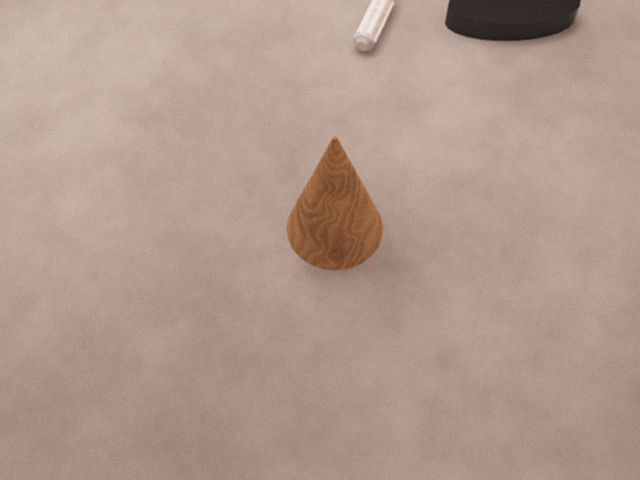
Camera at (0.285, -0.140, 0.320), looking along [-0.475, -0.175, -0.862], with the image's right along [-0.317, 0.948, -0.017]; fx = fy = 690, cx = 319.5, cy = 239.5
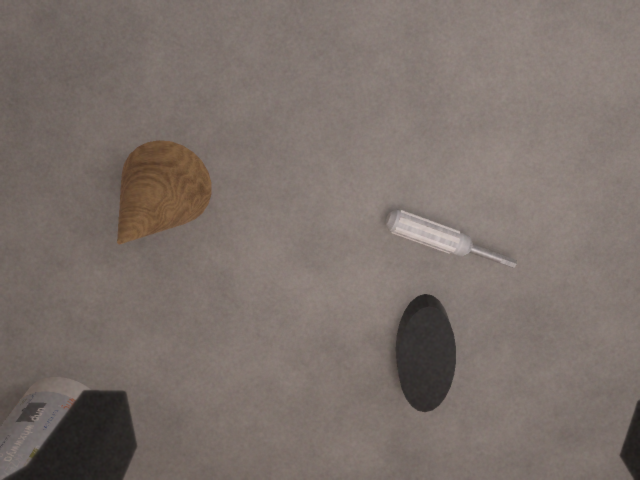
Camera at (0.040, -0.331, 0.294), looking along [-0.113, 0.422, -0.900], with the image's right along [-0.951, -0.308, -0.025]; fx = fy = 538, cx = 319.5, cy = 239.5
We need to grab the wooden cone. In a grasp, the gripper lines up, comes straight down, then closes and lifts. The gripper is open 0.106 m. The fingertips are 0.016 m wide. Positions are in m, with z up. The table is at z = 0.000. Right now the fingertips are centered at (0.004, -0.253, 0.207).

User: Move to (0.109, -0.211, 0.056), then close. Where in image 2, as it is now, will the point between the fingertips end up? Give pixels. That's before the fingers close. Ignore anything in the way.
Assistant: (118, 196)

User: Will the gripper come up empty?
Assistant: Yes.

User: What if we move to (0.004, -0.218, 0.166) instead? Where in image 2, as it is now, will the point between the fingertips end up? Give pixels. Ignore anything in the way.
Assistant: (328, 404)

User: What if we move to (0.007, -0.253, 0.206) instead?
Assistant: (366, 417)
